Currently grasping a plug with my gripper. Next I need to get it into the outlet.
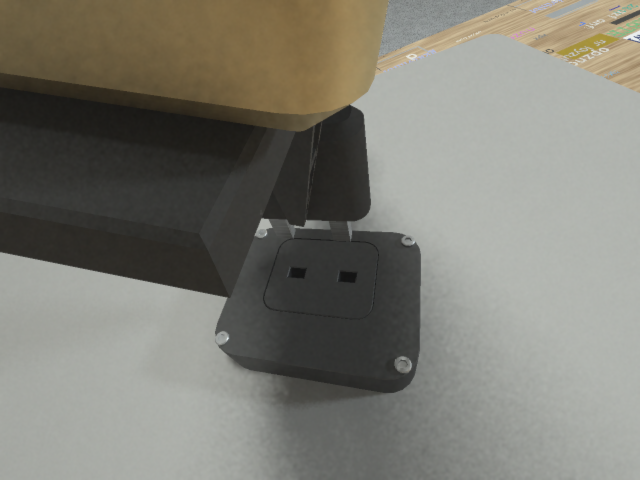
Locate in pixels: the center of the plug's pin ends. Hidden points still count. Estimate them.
(314, 235)

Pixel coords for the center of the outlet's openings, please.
(321, 274)

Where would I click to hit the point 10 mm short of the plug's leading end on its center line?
(308, 219)

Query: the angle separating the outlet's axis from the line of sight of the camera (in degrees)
33°

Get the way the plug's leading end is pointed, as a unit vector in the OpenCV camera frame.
[0.18, 0.57, 0.80]

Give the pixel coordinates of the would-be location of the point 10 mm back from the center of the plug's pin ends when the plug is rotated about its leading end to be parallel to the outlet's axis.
(309, 218)

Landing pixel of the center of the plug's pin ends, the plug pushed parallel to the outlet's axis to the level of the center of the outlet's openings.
(323, 266)

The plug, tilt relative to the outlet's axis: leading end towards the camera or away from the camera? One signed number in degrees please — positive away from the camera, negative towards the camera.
+2

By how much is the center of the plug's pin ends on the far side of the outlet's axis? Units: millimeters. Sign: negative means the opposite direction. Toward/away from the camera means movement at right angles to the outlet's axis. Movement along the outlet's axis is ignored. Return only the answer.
+3.3

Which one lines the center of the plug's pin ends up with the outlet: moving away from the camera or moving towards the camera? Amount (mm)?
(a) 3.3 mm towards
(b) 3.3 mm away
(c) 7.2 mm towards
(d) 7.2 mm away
a

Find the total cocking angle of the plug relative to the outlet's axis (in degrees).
2°
